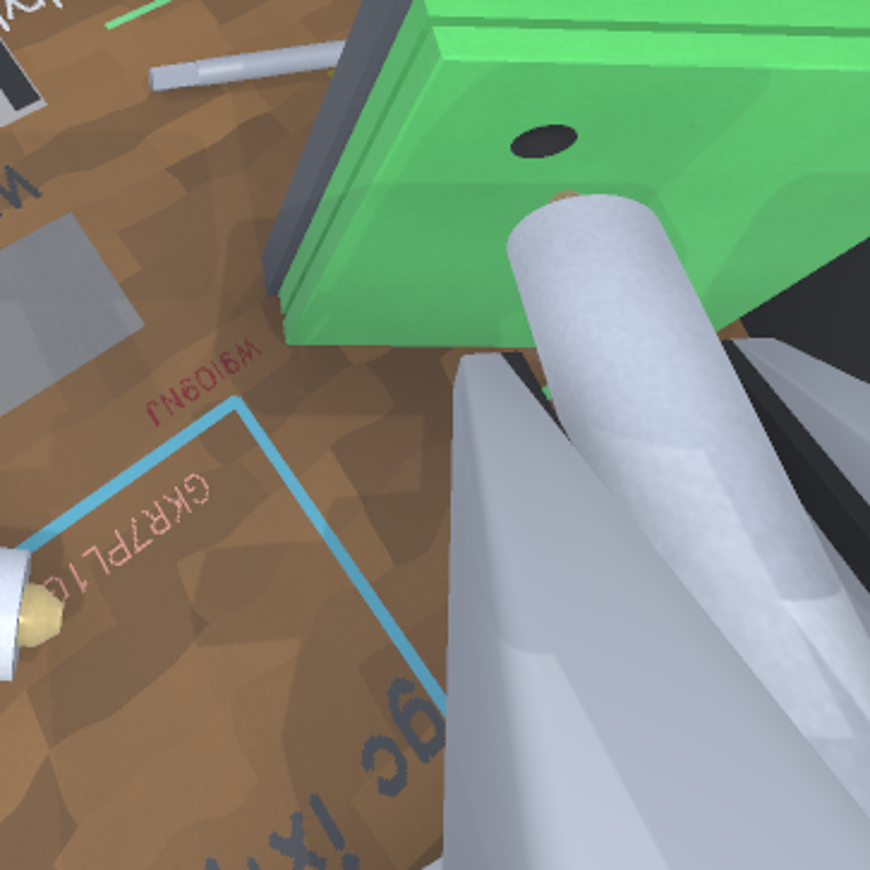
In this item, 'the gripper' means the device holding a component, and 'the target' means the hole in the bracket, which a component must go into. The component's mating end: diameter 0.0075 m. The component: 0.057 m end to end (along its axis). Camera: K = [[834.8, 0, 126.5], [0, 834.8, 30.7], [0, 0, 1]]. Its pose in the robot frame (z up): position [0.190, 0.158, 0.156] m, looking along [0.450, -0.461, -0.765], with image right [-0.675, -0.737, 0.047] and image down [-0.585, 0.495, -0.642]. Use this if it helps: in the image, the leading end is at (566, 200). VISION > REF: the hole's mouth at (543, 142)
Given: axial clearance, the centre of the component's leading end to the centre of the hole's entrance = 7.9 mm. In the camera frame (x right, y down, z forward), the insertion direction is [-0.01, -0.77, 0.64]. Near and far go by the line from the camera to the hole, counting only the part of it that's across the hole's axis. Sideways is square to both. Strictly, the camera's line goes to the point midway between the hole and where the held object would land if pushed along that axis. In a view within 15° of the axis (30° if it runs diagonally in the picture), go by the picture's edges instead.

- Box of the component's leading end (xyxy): [549, 190, 582, 210]
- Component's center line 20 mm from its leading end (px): (629, 360)
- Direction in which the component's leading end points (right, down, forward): [0.10, -0.61, 0.78]
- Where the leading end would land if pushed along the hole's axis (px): (543, 142)
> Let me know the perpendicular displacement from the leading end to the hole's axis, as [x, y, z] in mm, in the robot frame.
[0.0, 0.0, 0.1]
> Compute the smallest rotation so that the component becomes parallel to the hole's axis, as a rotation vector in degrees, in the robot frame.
[-8, -9, 7]
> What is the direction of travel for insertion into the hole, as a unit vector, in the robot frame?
[0.74, -0.67, 0.00]
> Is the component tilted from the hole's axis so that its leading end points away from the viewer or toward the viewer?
Away
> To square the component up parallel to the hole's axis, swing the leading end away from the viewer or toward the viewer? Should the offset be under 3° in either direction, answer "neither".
Toward
